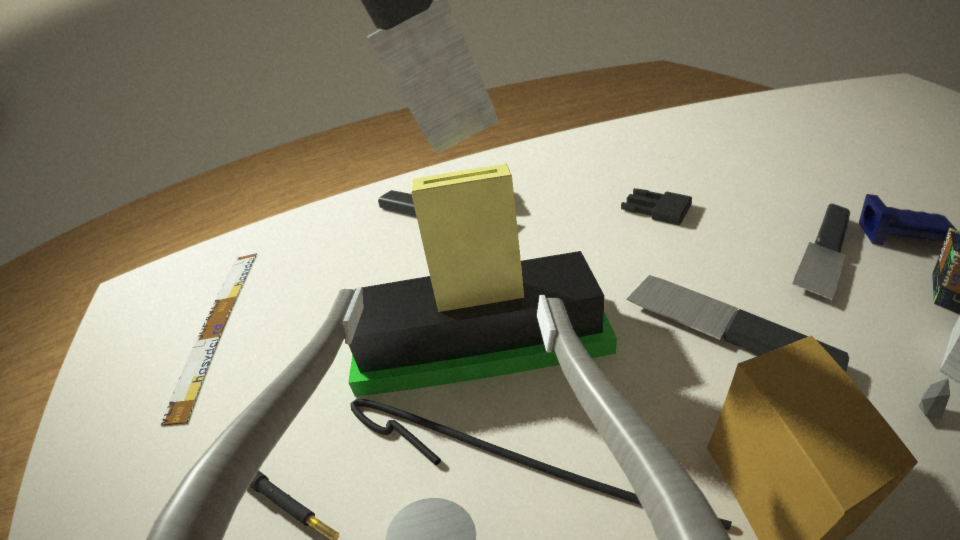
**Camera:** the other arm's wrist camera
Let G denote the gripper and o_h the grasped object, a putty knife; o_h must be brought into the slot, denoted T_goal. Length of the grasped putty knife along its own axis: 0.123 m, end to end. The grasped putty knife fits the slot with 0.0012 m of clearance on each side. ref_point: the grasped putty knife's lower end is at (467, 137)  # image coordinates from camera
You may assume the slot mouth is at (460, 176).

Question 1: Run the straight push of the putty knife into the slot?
Not yet. Tilt the putty knife's rear end 14° right and 21° away from the camera, pivoting on its tip. Turn it 11° clockwise, as seen from its rear end. Move the putty knife 5.2 mm left. Then push it straight in.
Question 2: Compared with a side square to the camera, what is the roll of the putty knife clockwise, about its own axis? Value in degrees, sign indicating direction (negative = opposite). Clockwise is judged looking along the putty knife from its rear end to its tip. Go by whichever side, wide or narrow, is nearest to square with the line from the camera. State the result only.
-4
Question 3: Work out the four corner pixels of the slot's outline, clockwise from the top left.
(423, 181), (496, 169), (497, 172), (423, 184)
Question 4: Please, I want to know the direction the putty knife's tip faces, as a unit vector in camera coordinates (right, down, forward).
[0.33, 0.51, 0.80]
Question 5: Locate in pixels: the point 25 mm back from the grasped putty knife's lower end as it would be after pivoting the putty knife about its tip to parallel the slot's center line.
(458, 74)
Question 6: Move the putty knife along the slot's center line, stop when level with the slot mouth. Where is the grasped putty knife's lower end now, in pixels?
(473, 174)
